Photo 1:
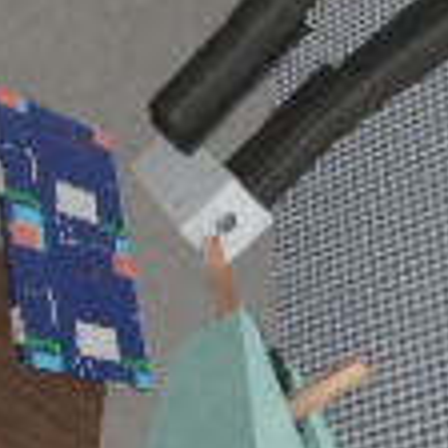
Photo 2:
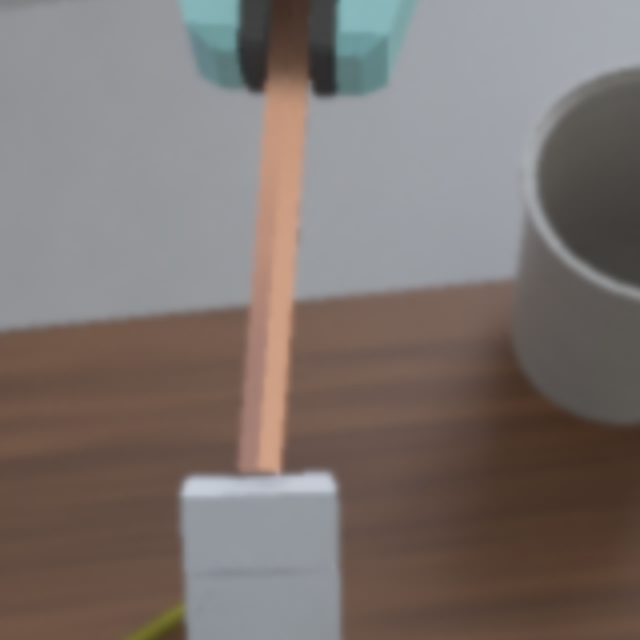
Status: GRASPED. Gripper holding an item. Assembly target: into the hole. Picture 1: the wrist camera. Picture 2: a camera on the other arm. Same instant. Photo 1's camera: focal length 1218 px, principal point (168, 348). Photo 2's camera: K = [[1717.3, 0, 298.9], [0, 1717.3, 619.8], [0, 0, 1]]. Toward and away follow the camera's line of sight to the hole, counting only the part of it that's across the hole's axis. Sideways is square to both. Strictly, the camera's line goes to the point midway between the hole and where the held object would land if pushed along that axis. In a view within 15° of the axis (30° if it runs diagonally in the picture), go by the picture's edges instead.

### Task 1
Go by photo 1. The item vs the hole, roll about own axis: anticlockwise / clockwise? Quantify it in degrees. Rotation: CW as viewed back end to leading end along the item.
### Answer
Can't tell exactly from this view: probably between 37° clockwise and 5° anticlockwise. A closer look or another angle would help.
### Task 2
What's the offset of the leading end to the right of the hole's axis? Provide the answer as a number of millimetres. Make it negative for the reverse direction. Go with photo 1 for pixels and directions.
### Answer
-3.4
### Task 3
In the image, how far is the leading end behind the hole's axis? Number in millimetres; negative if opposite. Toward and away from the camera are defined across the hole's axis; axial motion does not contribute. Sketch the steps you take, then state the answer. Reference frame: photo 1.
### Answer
Photo 1: leading end at (210, 242), hole at (227, 225)
Photo 2: leading end at (259, 473), hole at (258, 484)
Let g be the gap along the axis, d the offset away from photo 1's camera, and s the offset to the right in photo 1
s ≈ -3.4 mm
In photo 1 it looks 0.3 mm out along the axis: 0.55 g + 0.83 d + 0.01 s = 0.3
In photo 2 it looks 0.8 mm out along the axis: 0.99 g + 0.01 d - 0.11 s = 0.8
Solving: g = 0.4 mm, d = 0.1 mm
=> +0.1
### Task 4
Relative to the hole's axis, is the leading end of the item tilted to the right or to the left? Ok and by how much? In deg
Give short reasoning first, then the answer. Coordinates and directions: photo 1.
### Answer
Leading end at (210, 242)
10 mm back along its center line: (219, 279)
If it were straight, that would be at (236, 273)
The difference has a component of 17.0 px to the left
At about 7.35 px/mm, that's 17.0 / 7.35 = 2.3 mm
Its back end leans asin(2.3 / 10) = 13° that way, so its leading end points to the right
=> right, 13°
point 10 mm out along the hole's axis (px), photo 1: (253, 255)
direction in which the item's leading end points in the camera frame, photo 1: [-0.08, -0.58, 0.81]
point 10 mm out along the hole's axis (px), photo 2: (253, 333)
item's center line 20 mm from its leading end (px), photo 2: (280, 186)
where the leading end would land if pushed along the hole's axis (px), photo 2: (259, 479)
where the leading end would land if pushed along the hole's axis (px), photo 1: (209, 241)
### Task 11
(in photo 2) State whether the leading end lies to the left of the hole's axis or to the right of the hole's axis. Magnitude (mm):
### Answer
right, 0.1 mm
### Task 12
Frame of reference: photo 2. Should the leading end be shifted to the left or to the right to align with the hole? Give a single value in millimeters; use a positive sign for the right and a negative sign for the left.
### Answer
-0.1
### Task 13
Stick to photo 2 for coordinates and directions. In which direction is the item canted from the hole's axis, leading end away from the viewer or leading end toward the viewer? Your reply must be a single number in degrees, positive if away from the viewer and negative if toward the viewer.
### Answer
-13
